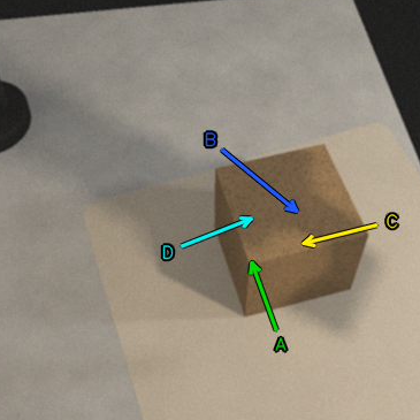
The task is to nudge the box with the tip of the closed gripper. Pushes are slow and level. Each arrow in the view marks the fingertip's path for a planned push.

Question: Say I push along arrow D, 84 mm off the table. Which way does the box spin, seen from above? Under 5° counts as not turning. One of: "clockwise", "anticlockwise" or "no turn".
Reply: no turn
